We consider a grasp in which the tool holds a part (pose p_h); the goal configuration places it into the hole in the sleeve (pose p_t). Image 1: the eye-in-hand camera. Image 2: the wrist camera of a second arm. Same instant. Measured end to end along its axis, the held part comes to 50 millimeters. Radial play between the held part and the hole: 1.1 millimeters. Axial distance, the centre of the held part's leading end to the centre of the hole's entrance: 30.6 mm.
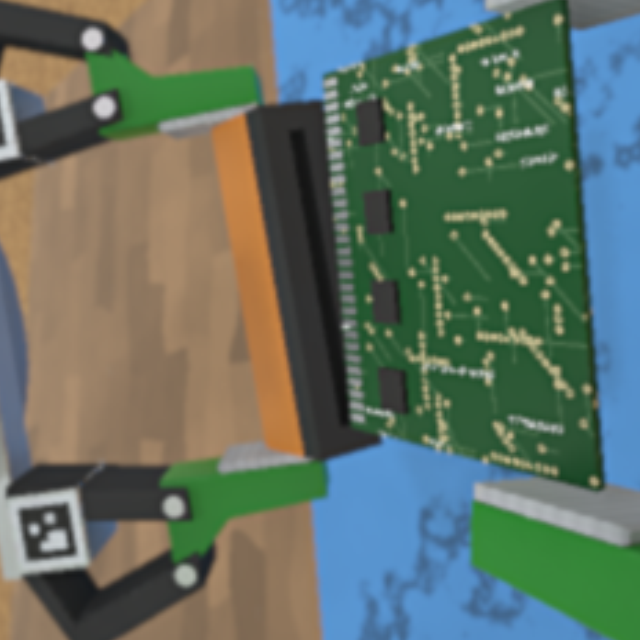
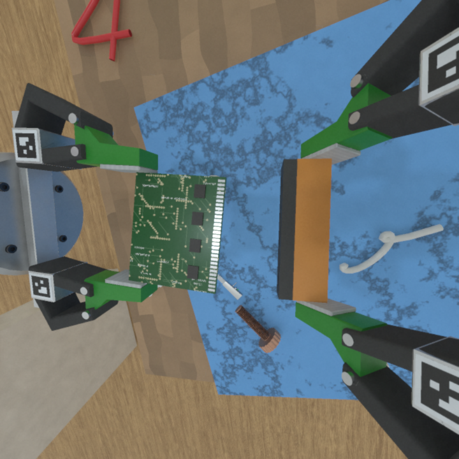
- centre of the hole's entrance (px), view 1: [322, 277]
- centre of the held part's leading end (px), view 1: [340, 251]
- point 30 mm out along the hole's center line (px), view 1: [411, 268]
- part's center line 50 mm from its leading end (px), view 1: [582, 245]
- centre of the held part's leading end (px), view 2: [221, 236]
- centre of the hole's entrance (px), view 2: [279, 229]
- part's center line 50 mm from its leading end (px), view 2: [133, 227]
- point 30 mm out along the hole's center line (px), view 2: [226, 227]
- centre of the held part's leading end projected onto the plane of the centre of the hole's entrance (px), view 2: [282, 238]
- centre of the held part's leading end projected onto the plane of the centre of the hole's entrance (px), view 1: [257, 263]

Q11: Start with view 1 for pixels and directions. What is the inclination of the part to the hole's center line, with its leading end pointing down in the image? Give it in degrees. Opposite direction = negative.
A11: -4

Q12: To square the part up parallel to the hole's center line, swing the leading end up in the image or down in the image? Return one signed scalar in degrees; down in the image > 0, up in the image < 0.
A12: 4

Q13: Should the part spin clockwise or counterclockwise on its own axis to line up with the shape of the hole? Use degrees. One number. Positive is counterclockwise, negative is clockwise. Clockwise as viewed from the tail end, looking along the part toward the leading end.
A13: 3

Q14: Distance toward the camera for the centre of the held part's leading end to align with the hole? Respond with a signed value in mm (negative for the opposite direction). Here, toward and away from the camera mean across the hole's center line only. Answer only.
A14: -14.5

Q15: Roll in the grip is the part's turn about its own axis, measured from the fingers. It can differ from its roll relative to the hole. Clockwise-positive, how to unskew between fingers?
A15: +8°

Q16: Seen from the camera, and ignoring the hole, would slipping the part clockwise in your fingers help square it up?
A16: Yes

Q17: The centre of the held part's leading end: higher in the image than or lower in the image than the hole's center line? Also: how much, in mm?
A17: higher, 4.3 mm

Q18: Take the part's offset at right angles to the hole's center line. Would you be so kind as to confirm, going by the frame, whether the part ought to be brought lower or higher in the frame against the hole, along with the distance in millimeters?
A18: Lower, 4.3 mm

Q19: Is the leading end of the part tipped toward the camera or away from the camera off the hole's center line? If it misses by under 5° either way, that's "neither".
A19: neither

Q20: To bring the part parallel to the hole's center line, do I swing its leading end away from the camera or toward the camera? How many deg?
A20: away, 2°
